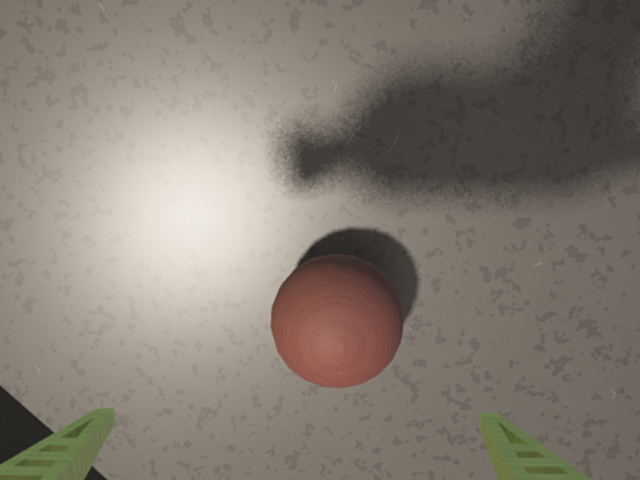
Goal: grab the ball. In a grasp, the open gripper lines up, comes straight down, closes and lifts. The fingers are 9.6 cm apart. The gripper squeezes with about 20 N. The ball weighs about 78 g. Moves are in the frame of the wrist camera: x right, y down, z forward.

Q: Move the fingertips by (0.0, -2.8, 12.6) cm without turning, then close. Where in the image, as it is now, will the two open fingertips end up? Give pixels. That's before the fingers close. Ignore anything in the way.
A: (204, 279) and (410, 281)

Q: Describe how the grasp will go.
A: A finger catches its edge, and pushes it aside.

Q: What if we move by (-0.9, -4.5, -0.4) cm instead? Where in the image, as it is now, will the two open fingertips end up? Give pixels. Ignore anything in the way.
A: (76, 244) and (450, 246)

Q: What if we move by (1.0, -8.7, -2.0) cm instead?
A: (129, 64) and (546, 63)
